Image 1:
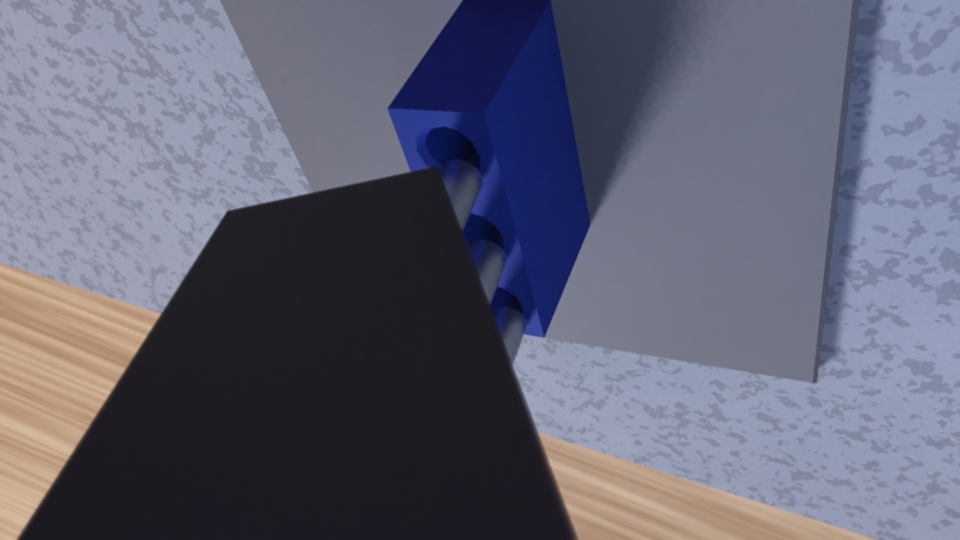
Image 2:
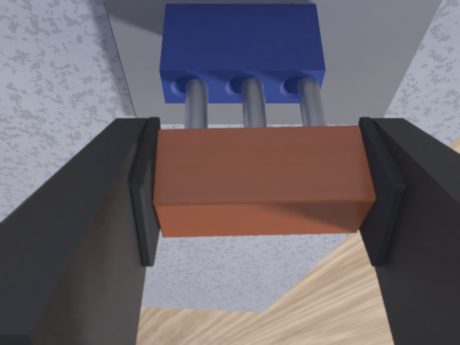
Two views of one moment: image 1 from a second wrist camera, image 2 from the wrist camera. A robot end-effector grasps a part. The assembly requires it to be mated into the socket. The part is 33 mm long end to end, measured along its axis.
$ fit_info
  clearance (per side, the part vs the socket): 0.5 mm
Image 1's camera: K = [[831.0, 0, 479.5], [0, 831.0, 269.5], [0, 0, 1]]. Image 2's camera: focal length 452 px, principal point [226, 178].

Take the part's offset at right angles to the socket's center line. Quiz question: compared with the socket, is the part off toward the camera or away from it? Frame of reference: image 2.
Toward it
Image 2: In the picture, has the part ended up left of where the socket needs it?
No
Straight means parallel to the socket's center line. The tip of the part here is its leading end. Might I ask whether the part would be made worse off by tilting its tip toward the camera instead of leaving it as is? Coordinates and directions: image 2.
No
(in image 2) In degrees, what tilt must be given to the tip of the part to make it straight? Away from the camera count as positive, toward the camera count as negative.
-3°
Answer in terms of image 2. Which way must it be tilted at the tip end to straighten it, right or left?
right
